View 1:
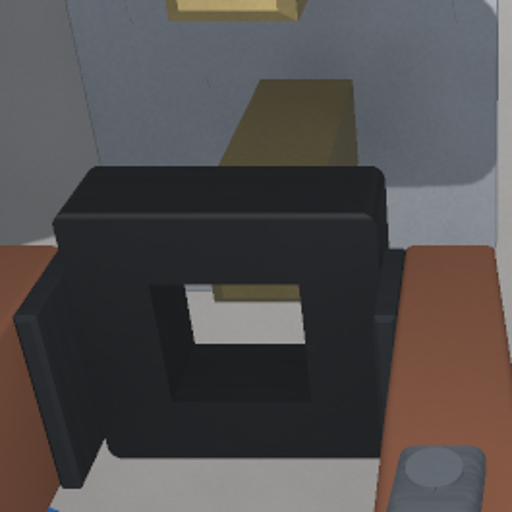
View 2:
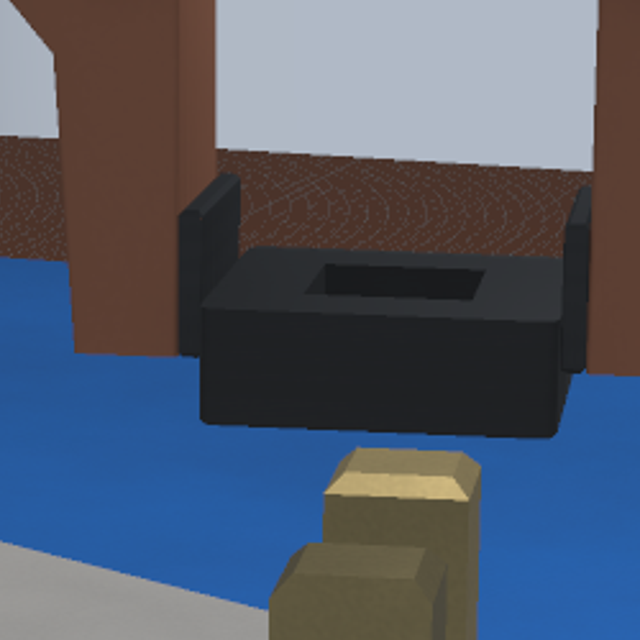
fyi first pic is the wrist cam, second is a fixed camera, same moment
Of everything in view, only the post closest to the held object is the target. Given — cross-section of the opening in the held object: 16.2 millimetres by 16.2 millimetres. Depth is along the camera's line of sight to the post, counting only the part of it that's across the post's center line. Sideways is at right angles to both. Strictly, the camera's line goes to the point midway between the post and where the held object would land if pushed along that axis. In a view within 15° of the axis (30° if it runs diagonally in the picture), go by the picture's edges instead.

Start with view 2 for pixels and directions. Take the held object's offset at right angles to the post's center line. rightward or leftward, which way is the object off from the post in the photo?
rightward
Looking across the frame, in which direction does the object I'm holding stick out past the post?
To the right.
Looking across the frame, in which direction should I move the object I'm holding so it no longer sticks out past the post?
To the left.
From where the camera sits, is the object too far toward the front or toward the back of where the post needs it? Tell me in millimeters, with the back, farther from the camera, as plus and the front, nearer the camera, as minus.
+5.4 mm
